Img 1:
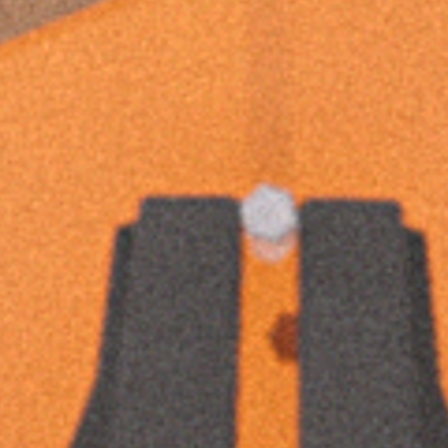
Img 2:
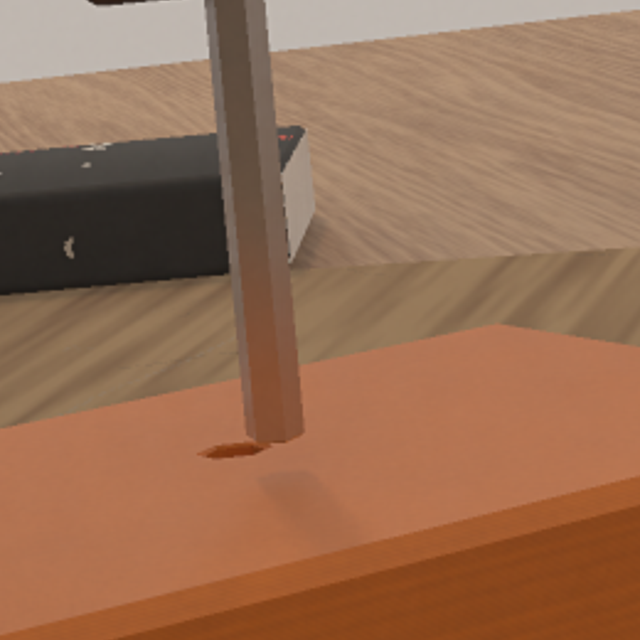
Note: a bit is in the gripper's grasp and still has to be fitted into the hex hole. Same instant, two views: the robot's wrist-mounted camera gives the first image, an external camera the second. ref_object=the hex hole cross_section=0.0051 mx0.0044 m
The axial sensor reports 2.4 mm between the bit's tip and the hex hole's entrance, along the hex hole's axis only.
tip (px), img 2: [275, 436]
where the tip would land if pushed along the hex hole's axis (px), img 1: [271, 238]
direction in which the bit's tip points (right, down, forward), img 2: [0.07, 0.97, 0.25]
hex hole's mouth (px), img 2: [234, 450]
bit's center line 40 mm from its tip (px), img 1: [270, 217]
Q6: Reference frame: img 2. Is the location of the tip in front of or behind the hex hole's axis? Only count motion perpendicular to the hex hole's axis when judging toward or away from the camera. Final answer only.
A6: in front
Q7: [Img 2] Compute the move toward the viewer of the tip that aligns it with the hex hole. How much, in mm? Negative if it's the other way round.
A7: -9
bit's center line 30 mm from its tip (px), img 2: [236, 19]
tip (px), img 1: [271, 239]
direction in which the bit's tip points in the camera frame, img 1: [0.01, 0.27, 0.96]
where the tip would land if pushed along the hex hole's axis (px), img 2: [279, 469]
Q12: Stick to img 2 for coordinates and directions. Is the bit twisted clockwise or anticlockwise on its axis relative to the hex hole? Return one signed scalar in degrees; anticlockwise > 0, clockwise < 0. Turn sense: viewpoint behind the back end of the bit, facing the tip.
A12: -10
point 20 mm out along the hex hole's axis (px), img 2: [204, 180]
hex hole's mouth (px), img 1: [294, 338]
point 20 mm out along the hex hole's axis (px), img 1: [296, 366]
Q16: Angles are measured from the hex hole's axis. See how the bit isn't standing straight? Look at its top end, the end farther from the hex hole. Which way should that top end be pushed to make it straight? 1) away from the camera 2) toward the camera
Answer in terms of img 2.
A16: 1
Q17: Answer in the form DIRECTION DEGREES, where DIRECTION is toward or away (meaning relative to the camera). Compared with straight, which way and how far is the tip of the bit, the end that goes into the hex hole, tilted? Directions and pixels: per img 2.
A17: away 6
